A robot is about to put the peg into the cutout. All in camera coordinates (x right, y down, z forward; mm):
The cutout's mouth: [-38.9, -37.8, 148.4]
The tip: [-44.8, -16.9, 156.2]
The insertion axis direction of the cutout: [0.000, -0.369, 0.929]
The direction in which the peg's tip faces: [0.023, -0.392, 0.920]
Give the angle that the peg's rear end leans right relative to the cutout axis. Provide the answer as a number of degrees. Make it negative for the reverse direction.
-1.3
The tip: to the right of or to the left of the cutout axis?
left
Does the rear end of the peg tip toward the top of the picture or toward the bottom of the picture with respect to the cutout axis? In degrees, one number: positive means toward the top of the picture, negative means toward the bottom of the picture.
-1.4
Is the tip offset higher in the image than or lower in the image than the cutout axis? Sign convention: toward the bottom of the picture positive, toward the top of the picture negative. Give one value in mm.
+22.3
